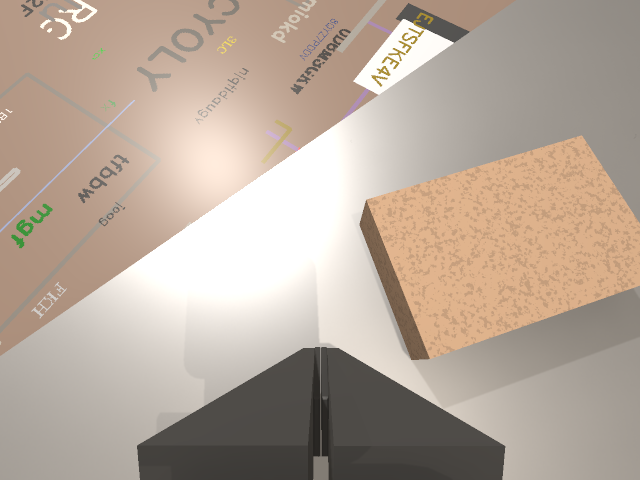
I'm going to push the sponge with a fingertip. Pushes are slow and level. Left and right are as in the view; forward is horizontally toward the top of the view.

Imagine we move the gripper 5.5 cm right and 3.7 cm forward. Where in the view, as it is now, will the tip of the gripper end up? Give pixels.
(466, 266)

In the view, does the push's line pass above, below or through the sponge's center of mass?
Through it

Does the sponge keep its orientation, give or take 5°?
Yes.
